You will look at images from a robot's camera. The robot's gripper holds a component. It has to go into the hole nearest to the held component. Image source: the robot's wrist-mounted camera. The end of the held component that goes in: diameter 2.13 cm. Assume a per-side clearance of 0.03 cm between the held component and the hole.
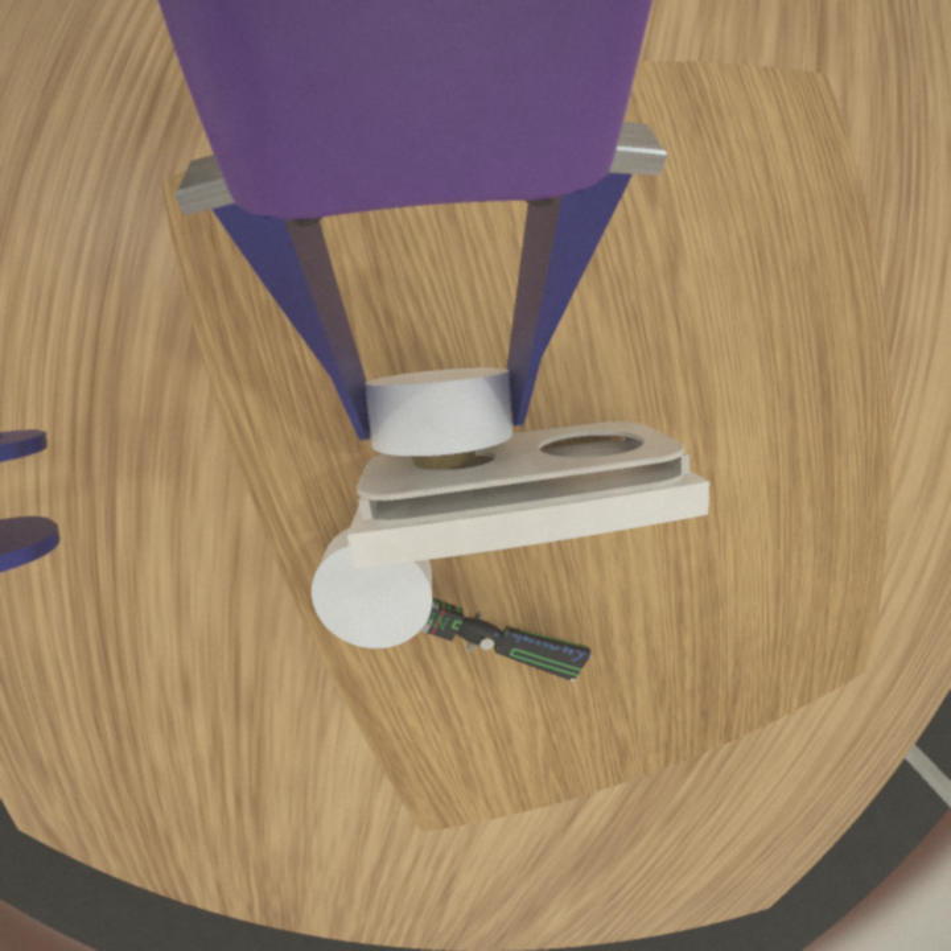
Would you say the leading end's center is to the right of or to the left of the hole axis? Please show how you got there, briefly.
Leading end at (444, 461), hole at (463, 459)
Gap along the axis ≈ 0.6 mm
Pushed straight in, it lands at (444, 462)
Its miss has a component of 19.2 px to the left
Scale that way ≈ 2.97 px/mm
Offset = 19.2 / 2.97 = 6.5 mm
Final answer: left

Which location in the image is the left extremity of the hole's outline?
(431, 464)

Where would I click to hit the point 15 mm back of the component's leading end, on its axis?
(440, 417)

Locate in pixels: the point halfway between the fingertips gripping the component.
(440, 413)

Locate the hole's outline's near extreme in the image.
(465, 468)

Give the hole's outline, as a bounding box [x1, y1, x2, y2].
[431, 451, 495, 469]

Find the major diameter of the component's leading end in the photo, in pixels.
60

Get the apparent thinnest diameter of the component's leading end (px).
15

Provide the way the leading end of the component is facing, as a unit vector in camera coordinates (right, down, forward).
[0.07, 0.96, 0.28]

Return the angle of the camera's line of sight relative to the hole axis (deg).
75
